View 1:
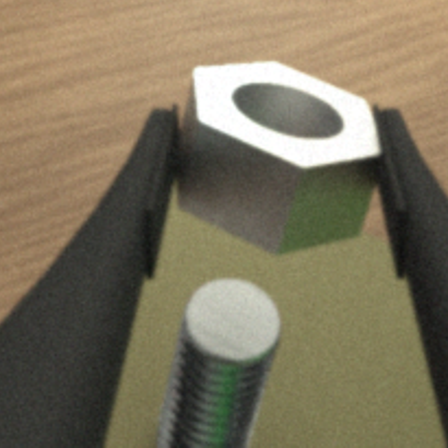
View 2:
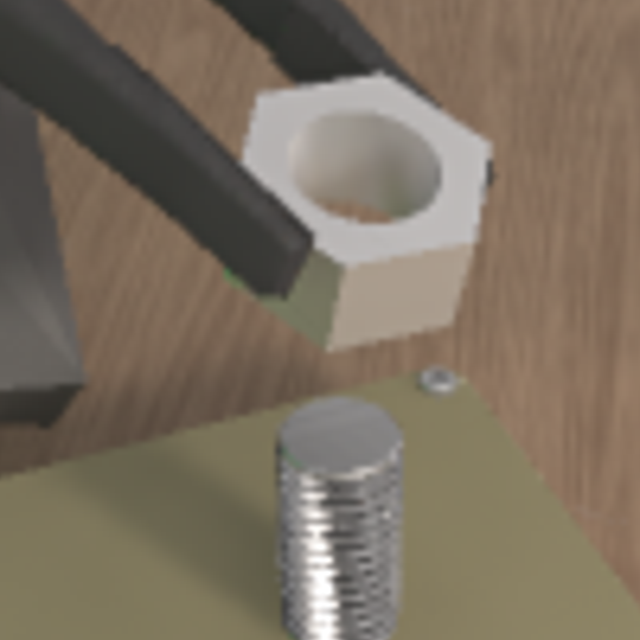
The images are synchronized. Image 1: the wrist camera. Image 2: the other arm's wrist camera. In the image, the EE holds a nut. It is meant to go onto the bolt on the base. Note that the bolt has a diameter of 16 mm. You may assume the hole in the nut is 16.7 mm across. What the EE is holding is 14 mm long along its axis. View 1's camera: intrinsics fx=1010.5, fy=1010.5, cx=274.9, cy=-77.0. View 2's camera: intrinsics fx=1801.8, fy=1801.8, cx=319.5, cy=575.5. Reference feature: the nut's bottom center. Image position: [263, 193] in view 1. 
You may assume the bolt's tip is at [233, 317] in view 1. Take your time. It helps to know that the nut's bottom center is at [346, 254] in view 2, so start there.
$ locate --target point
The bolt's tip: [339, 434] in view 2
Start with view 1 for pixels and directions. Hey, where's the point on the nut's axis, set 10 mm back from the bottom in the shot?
[281, 132]
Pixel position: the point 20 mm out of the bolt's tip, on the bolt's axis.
[256, 228]
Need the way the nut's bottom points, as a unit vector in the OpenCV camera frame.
[-0.25, 0.93, 0.26]
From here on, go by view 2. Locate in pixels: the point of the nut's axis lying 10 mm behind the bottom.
[359, 190]
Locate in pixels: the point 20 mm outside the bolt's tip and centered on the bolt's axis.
[340, 299]
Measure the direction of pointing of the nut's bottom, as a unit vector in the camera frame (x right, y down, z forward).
[-0.13, 0.54, 0.83]
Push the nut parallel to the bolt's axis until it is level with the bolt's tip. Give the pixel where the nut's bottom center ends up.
[345, 436]
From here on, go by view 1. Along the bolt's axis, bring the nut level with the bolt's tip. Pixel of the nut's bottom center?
[232, 313]
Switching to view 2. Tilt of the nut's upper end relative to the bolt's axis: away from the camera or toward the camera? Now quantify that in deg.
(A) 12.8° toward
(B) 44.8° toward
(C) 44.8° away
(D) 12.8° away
A
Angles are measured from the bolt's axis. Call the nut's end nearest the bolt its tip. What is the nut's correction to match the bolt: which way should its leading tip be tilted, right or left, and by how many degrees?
Right, 8.2 degrees
